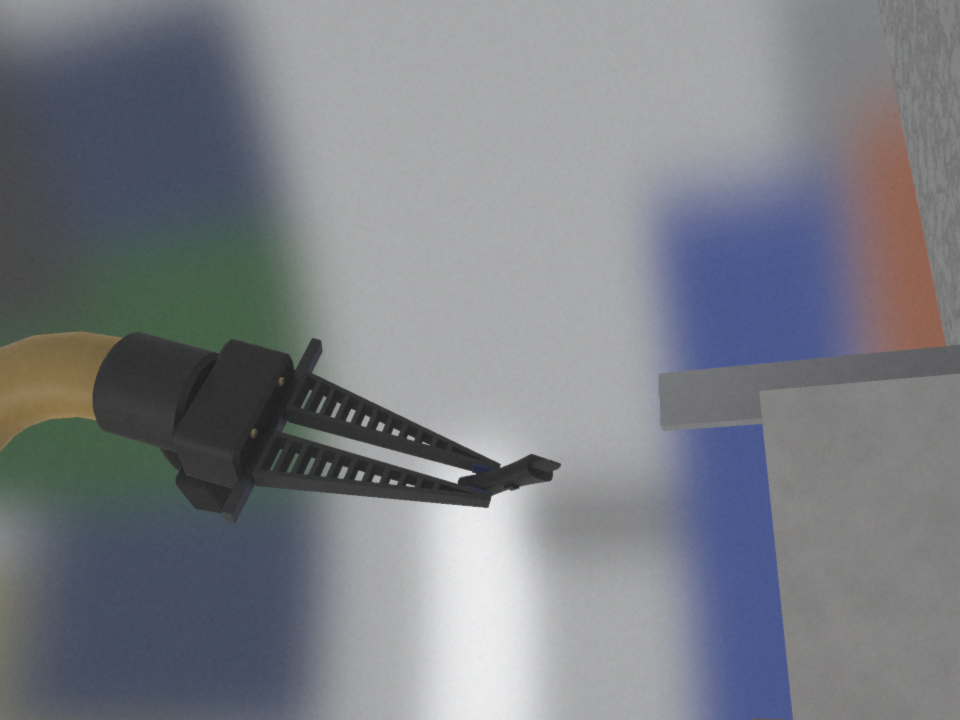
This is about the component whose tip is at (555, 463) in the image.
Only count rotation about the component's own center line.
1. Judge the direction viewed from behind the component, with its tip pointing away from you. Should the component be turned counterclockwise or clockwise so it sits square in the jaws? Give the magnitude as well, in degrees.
Counterclockwise, 19 degrees
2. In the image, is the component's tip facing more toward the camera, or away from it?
Toward
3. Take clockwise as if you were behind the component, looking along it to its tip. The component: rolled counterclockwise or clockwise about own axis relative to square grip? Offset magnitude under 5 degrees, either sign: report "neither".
Clockwise
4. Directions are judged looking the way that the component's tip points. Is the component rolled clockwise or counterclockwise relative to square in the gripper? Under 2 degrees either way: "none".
Clockwise
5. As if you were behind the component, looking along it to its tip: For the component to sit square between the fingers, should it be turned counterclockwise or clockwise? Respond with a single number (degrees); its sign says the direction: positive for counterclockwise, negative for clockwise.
19
